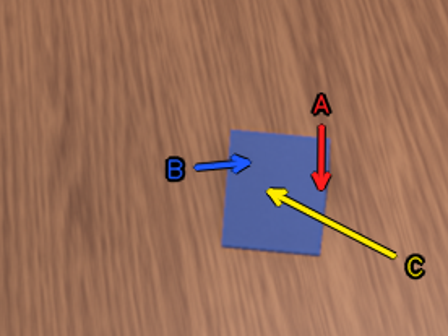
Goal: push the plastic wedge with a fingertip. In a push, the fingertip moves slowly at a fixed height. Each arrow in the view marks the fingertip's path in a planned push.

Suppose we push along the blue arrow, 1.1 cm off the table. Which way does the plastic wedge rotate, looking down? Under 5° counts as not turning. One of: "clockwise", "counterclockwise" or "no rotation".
clockwise
